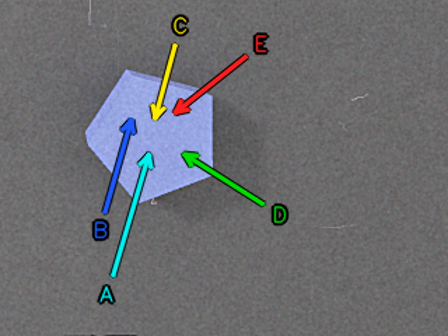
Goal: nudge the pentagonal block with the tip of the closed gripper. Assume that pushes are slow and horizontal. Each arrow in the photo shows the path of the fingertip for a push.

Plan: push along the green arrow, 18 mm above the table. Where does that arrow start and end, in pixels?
From (262, 204) to (184, 154)

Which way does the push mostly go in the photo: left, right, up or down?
left

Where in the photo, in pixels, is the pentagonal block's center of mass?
(152, 133)

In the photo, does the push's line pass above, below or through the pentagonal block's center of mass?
Through it

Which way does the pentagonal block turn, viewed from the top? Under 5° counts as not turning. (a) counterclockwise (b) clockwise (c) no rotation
c
